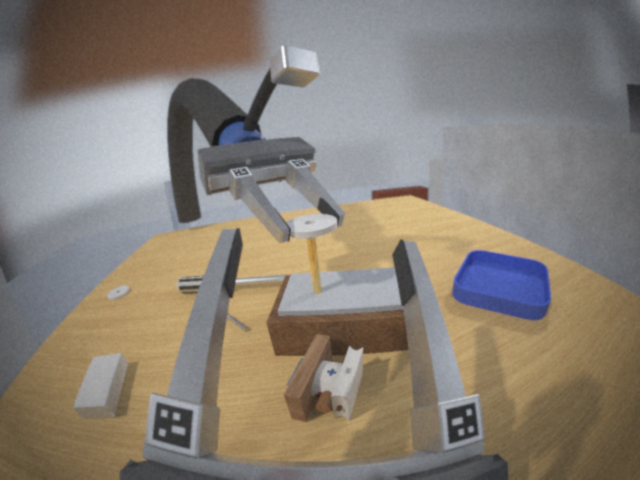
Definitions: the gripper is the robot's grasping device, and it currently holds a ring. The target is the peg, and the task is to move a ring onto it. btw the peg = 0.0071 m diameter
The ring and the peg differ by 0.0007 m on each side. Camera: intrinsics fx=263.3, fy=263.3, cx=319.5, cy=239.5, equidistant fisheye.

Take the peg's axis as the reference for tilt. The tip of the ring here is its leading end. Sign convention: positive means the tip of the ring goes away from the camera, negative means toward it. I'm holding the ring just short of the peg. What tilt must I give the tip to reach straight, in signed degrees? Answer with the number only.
-2.4
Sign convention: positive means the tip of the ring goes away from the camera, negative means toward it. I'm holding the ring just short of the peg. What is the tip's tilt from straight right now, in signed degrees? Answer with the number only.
2.4
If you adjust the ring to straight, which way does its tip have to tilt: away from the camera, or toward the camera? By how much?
Toward the camera, 2.4 degrees
